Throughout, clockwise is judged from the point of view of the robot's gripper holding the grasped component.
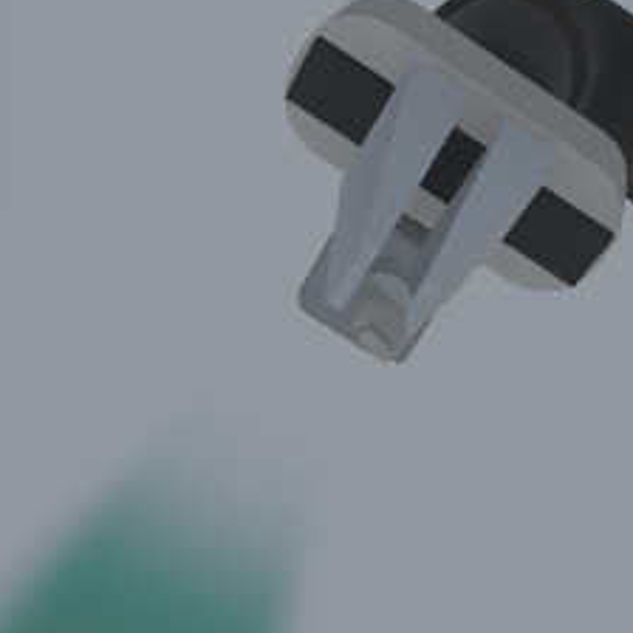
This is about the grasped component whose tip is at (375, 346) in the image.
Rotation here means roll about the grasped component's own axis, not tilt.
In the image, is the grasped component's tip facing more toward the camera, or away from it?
Toward

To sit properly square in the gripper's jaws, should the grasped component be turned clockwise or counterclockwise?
Clockwise

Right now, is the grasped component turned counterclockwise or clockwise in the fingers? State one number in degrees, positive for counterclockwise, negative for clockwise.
10
